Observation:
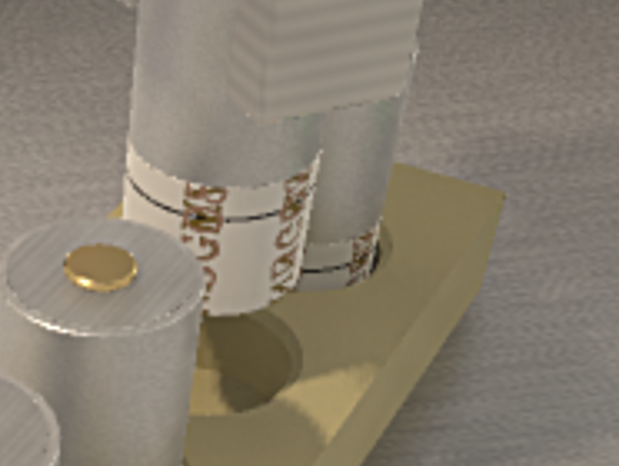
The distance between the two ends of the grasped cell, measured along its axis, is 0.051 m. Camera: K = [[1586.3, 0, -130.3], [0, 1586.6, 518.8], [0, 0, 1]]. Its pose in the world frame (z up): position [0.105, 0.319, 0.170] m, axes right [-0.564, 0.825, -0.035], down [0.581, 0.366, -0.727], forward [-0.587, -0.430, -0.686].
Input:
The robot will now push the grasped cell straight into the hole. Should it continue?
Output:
Yes. It's lined up and straight, so slide it straight in.
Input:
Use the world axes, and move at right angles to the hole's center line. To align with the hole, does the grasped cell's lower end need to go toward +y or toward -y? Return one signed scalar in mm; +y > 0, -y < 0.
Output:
+0.2
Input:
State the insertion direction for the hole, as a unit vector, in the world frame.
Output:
[0.00, 0.00, -1.00]
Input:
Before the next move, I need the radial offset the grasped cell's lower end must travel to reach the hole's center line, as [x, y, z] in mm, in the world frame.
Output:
[-0.2, 0.2, 0.0]
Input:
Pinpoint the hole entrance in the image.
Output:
[198, 349]
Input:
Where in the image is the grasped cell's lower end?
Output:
[208, 263]
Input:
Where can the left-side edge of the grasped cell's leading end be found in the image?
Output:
[119, 254]
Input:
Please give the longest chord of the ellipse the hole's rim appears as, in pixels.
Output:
187 px
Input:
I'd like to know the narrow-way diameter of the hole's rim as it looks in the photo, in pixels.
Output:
111 px
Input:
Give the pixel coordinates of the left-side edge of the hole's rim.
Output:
[106, 339]
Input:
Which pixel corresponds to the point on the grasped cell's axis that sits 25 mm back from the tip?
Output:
[227, 111]
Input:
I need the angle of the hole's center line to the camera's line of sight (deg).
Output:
53°
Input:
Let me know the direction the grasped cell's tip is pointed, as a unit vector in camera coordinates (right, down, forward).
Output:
[0.05, 0.71, 0.70]
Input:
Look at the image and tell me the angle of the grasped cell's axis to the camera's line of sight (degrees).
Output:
55°
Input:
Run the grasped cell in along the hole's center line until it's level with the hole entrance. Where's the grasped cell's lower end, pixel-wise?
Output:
[196, 349]
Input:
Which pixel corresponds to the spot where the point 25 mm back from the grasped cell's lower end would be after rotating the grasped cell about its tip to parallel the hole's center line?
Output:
[228, 108]
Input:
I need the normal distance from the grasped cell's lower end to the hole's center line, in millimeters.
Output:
0.3 mm
